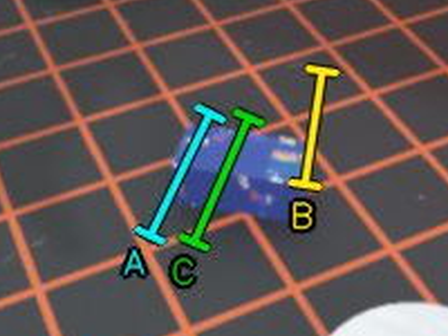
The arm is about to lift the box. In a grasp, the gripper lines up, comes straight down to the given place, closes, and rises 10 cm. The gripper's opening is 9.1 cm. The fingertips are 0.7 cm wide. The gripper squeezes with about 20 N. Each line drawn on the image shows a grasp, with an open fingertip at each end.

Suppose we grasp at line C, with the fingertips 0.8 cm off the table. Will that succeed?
Yes.
